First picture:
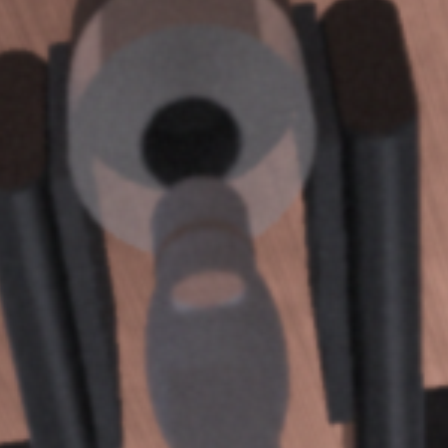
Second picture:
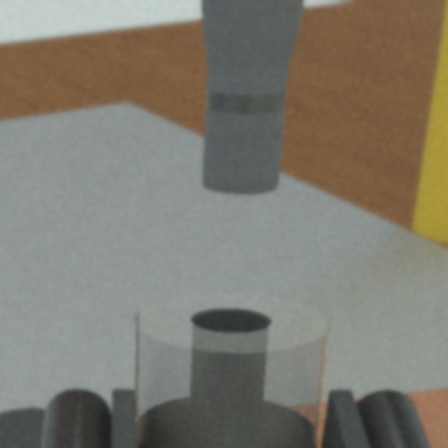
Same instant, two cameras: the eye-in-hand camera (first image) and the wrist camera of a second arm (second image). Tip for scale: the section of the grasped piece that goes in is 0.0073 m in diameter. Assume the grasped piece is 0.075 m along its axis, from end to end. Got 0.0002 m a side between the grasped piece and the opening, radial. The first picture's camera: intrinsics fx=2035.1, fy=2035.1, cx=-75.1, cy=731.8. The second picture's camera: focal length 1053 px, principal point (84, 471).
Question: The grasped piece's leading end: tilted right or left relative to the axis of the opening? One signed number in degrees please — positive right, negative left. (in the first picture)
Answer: -0.7
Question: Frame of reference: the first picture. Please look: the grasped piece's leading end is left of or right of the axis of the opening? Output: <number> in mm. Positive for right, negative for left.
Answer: 0.2
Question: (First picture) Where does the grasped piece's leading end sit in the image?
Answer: (199, 220)
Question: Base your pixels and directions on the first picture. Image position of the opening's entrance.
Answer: (190, 145)
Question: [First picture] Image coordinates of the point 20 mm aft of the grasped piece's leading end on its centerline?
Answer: (215, 353)
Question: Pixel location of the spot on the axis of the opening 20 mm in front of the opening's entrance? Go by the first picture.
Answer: (201, 261)
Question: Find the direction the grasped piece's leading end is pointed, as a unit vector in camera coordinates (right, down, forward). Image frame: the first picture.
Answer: [0.05, -0.64, 0.76]
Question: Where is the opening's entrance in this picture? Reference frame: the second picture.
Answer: (230, 320)
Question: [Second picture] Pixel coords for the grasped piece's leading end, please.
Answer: (239, 187)
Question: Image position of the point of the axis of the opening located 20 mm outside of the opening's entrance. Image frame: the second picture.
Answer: (242, 114)
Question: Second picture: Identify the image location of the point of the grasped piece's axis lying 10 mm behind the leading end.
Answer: (247, 76)
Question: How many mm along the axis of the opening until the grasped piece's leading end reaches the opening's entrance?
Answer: 13.4 mm
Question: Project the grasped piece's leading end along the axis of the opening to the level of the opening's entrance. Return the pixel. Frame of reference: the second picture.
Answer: (232, 320)
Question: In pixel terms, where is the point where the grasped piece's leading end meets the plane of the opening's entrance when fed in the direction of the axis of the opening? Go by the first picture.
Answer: (193, 145)
